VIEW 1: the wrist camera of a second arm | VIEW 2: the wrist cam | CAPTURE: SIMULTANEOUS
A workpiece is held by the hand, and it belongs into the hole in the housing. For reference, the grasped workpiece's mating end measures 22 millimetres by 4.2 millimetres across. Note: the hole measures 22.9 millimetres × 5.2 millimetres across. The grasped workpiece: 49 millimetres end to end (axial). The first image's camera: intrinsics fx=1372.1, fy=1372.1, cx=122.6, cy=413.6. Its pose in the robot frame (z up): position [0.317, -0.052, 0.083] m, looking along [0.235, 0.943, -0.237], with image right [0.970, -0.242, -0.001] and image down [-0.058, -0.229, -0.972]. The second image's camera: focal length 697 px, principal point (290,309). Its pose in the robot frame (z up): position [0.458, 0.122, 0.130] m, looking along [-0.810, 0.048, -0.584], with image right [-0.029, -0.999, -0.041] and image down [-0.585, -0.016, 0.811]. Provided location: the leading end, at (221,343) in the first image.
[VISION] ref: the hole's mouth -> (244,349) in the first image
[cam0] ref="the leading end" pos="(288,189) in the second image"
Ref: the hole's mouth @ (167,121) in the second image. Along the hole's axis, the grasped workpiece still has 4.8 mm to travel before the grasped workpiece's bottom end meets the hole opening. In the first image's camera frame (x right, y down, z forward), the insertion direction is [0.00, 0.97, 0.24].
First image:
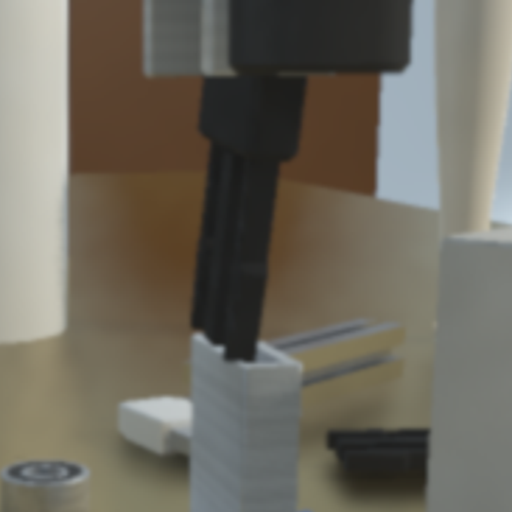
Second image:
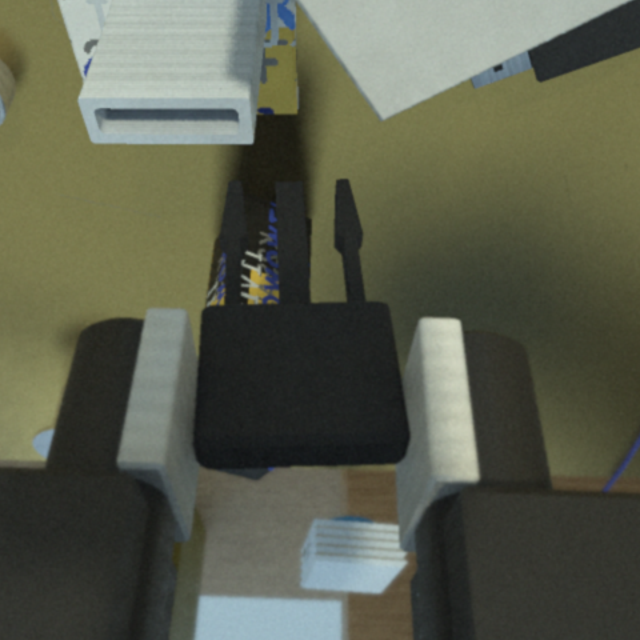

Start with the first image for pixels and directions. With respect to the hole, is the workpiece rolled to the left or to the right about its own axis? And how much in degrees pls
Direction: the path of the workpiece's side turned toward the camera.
2° left
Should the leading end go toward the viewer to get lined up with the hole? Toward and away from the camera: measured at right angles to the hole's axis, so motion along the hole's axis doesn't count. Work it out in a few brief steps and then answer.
The first image: leading end at (221,343), hole at (244,349)
The second image: leading end at (288,189), hole at (167,121)
Let g be the gap along the axis, d the offset away from the first image's camera, and s the offset to the right in the first image
s ≈ -3.4 mm
In the first image it looks 0.7 mm out along the axis: 0.98 g + 0.19 d = 0.7
In the second image it looks 21.5 mm across the axis (right is positive): -1.0 d - 0.01 s = 21.5
Solving: g = 4.9 mm, d = -21.5 mm
Answer: no
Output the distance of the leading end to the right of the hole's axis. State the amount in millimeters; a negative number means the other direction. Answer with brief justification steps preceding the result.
Leading end at (221,343), hole at (244,349)
Gap along the axis ≈ 4.8 mm
Pushed straight in, it lands at (220,377)
Its miss has a component of 22.9 px to the left
Scale that way ≈ 6.77 px/mm
Offset = 22.9 / 6.77 = 3.4 mm
Answer: -3.4
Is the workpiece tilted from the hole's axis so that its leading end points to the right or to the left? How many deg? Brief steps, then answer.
Leading end at (221,343)
30 mm back along its center line: (246,126)
If it were straight, that would be at (224,124)
The difference has a component of 22.1 px to the right
At about 7.48 px/mm, that's 22.1 / 7.48 = 3.0 mm
Its rear end leans asin(3.0 / 30) = 6° that way, so its leading end points to the left
Answer: 6° left
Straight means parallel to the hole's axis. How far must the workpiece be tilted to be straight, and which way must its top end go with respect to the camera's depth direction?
3 degrees, top end away from the camera
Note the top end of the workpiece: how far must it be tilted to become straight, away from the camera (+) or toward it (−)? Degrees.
3°
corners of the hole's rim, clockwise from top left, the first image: (206,336), (236,335), (285,362), (252,364)
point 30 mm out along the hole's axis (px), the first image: (247,153)
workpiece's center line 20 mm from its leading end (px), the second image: (293,278)
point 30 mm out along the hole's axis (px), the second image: (135,267)
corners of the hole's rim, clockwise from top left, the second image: (92,108), (237,108), (240,134), (100,134)
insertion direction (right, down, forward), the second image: [0.04, -0.81, 0.58]
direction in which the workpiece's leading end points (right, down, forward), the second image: [-0.03, -0.76, 0.65]
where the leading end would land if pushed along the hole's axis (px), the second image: (290,169)
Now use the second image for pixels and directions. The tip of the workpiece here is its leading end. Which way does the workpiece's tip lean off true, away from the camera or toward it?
Away
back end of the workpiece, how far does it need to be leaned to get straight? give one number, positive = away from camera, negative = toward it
+5°
